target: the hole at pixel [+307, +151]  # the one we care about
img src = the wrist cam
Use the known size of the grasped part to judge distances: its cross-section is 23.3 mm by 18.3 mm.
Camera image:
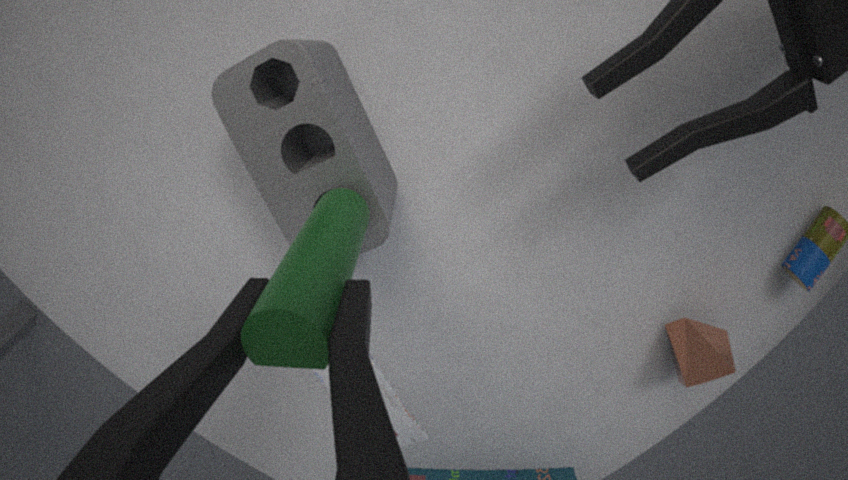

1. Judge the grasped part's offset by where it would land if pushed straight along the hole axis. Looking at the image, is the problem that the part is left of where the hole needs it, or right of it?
It's right of it.

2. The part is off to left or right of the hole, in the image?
Right

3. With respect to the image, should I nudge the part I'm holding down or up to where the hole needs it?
up

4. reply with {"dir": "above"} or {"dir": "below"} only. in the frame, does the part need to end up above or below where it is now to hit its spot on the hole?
{"dir": "above"}

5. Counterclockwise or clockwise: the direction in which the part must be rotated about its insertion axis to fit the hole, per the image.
counterclockwise

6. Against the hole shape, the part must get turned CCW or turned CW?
CCW

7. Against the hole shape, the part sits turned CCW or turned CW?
CW
